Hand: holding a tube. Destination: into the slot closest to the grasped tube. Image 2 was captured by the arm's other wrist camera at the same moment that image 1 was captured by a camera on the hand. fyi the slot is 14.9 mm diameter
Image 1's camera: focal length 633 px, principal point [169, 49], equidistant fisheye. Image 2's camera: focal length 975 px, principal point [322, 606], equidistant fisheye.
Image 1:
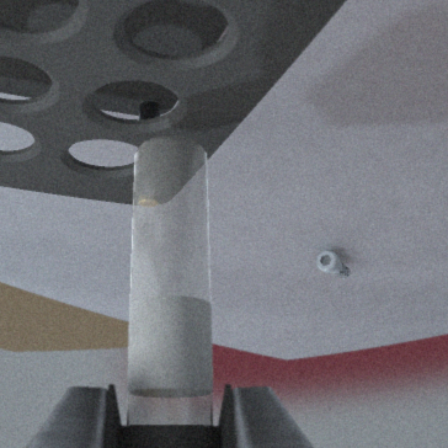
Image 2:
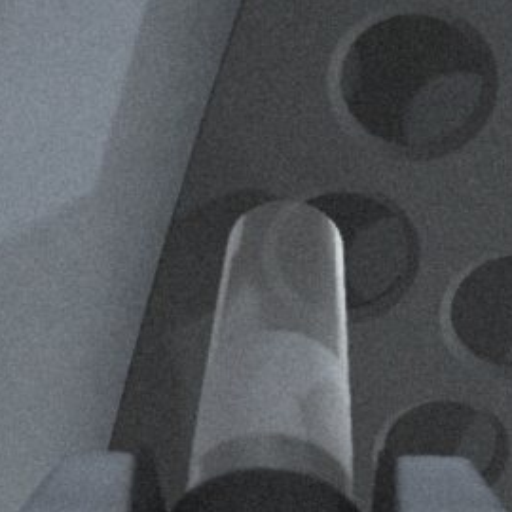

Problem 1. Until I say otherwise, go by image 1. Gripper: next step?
Swing the tube's rear end 3° away from the camera, pivoting on its tip. Shift the tube 6 mm left and 4 mm towards the camera. Then slide it straight in.
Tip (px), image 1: [170, 152]
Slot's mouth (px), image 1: [134, 108]
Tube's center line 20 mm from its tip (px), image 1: [170, 266]
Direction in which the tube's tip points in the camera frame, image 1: [0.00, -0.79, 0.62]
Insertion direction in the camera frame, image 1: [0.00, -0.82, 0.57]
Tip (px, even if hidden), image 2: [285, 247]
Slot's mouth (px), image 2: [341, 256]
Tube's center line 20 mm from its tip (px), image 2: [278, 350]
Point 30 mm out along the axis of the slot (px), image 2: [346, 399]
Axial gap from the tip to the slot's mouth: 6 mm
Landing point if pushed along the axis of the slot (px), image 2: [287, 225]
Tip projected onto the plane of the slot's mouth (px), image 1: [170, 119]
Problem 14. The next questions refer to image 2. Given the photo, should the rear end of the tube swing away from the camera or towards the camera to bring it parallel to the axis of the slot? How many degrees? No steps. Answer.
3° towards
